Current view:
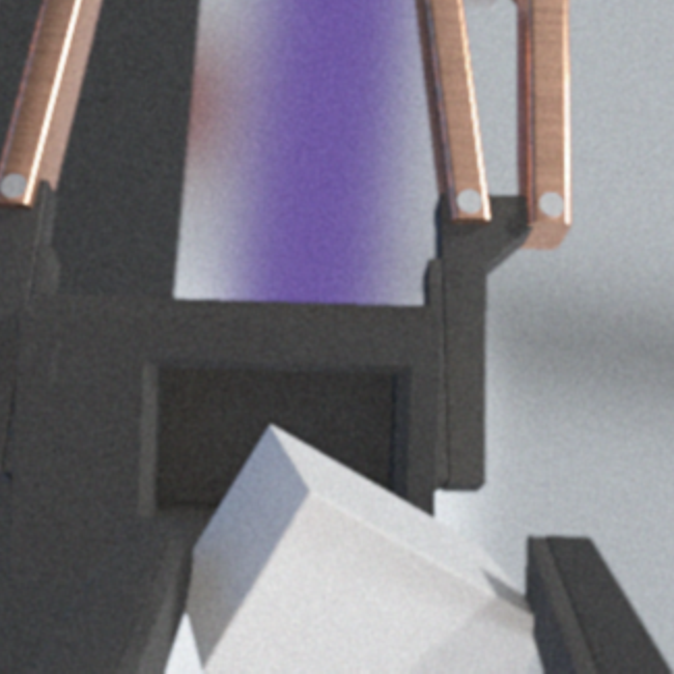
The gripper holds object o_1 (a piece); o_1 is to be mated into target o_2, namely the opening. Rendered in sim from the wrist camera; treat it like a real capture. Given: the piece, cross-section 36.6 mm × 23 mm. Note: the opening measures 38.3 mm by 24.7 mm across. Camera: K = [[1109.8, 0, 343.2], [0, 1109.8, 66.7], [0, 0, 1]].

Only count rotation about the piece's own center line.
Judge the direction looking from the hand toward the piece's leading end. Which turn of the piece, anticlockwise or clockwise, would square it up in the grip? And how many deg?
anticlockwise, 31°
